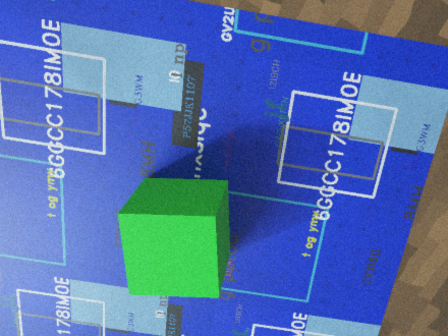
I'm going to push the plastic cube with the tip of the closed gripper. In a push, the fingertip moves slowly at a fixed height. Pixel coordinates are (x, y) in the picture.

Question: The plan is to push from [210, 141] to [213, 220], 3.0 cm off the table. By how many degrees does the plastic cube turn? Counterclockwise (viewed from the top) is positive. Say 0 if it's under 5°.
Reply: -17
